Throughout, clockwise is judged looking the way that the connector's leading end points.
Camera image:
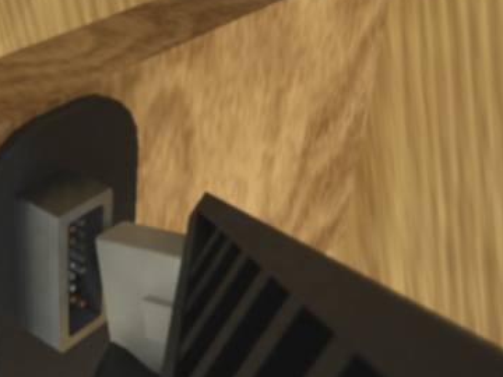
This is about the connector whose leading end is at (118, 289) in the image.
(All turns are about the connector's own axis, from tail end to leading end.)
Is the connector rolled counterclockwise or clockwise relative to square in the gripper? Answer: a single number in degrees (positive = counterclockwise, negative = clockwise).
+27
